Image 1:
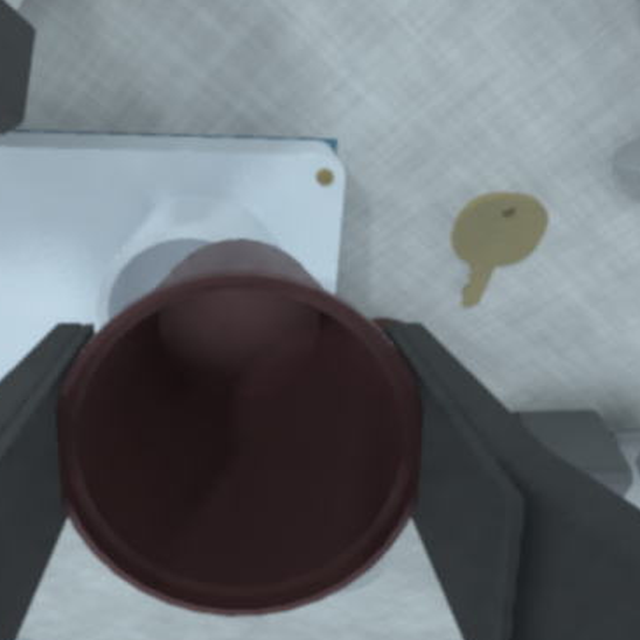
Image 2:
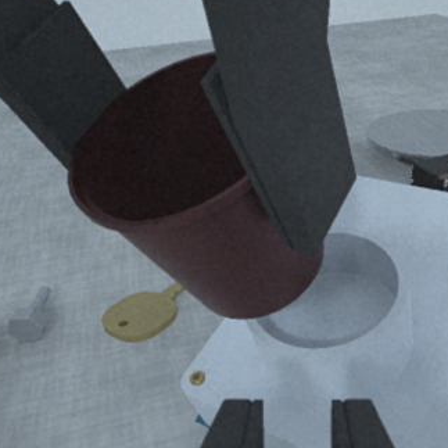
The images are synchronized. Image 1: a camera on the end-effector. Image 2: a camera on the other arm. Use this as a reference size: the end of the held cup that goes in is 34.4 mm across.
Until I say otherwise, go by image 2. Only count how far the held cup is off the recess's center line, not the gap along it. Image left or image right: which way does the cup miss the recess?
Image left
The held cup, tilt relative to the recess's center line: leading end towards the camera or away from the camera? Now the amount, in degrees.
5 degrees away
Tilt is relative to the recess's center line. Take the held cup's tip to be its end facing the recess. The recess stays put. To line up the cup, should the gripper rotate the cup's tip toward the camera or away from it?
Rotate the tip 5° toward the camera.
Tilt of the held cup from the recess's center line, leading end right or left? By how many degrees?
7 degrees right
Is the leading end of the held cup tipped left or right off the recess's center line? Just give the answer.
Right
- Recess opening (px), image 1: (191, 316)
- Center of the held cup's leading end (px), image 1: (239, 320)
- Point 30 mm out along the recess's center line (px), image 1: (170, 402)
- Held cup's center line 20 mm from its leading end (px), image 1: (239, 368)
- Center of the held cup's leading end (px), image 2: (257, 258)
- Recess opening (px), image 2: (322, 285)
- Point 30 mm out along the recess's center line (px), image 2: (301, 199)
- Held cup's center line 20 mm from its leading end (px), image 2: (225, 206)
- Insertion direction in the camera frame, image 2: [0.20, 0.66, 0.73]
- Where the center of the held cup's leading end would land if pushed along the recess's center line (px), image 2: (270, 295)
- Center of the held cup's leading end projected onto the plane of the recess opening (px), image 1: (241, 287)
